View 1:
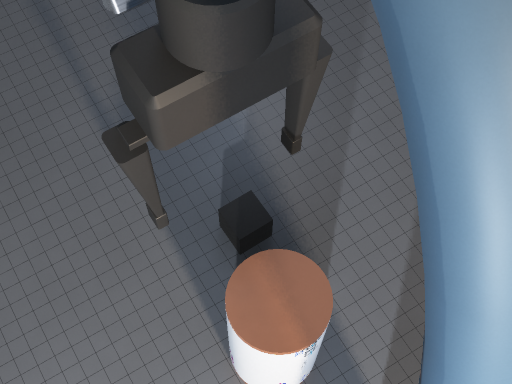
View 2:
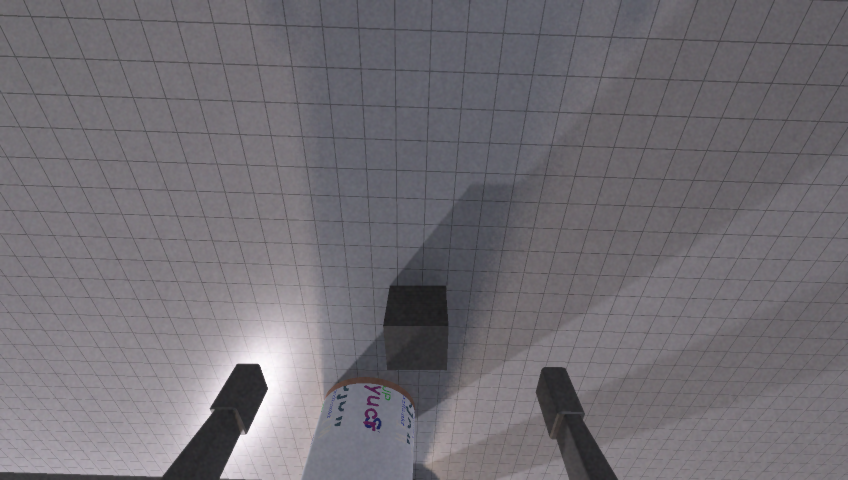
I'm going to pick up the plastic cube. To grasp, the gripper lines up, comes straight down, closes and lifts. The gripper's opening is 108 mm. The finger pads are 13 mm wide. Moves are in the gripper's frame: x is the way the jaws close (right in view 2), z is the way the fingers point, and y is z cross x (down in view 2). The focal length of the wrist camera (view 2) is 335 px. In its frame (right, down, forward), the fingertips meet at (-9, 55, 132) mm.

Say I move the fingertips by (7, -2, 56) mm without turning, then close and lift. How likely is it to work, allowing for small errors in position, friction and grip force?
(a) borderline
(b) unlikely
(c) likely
a

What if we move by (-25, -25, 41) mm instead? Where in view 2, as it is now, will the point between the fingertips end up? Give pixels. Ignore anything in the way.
(351, 266)

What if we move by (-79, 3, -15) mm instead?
(180, 415)

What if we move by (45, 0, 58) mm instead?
(491, 287)

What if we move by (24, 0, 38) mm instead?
(456, 313)

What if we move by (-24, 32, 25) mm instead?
(359, 377)

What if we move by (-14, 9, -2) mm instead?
(367, 397)

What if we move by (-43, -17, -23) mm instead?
(255, 402)
